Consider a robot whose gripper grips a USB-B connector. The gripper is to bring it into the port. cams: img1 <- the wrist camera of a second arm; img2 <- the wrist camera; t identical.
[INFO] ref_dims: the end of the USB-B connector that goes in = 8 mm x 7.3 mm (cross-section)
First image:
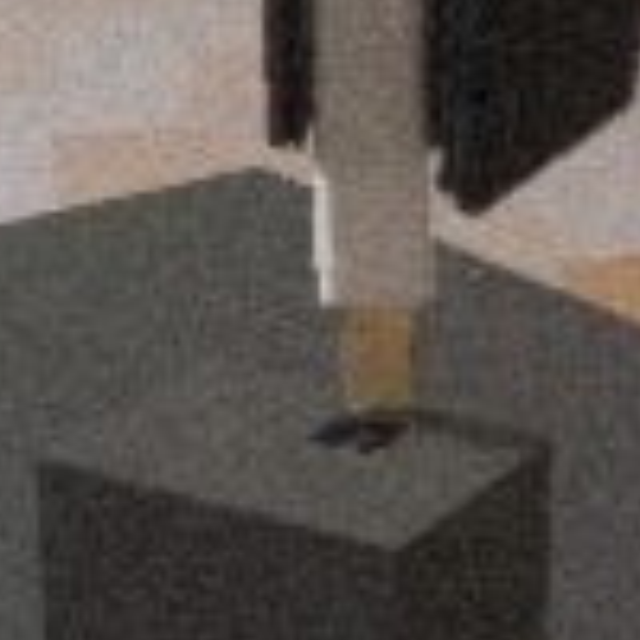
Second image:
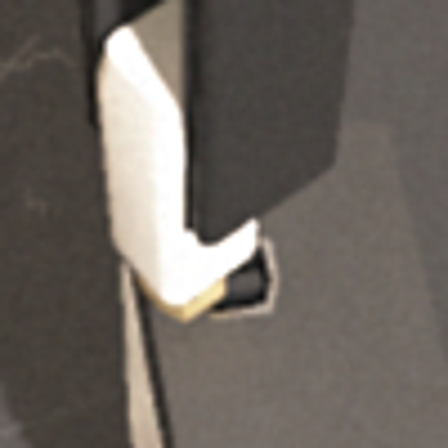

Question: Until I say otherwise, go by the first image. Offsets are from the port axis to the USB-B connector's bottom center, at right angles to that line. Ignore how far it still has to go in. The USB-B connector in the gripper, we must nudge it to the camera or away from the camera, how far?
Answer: To the camera, 5.6 mm.

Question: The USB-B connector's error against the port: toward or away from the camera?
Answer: Away

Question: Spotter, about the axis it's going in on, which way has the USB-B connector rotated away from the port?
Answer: Counterclockwise

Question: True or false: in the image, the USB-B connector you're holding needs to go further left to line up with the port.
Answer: True

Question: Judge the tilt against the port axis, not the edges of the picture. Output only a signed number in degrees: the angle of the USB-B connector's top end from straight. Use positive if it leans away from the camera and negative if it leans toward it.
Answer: 2

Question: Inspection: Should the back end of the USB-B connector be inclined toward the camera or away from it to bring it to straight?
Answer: The back end should be inclined 2° toward the camera.

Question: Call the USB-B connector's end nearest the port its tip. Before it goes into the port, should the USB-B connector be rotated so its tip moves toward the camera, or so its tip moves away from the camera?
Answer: It should be rotated so its tip moves away from the camera.
